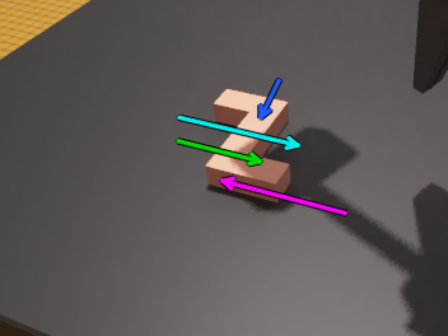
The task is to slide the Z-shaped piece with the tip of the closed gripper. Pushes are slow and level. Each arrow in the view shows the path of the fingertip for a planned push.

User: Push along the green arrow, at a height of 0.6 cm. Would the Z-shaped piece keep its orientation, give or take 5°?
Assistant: No
